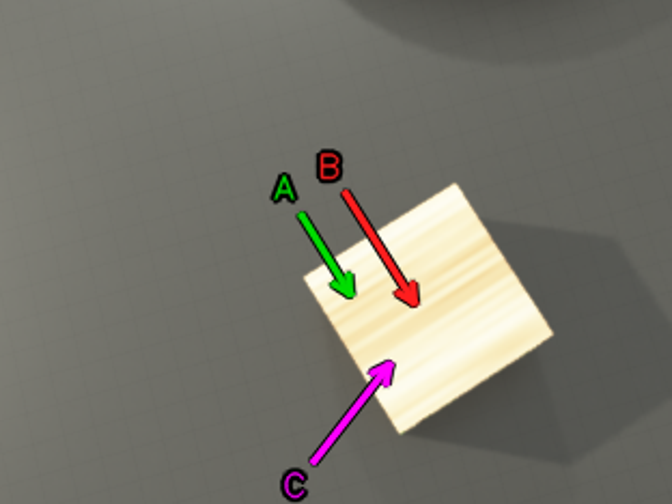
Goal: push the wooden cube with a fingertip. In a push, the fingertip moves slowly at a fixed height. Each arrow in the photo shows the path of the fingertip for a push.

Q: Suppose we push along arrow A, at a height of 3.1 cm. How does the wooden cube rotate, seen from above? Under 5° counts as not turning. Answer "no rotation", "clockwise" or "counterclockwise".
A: counterclockwise
